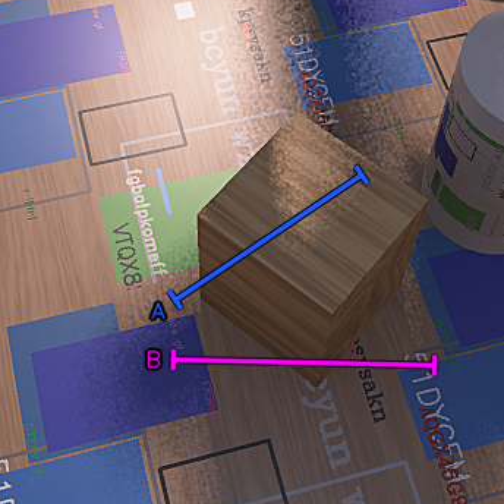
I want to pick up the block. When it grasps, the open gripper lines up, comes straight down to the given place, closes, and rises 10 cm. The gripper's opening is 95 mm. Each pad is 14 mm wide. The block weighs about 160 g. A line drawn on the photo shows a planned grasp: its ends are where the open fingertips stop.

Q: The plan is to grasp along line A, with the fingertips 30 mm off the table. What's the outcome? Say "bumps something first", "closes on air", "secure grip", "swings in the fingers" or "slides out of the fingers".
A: secure grip
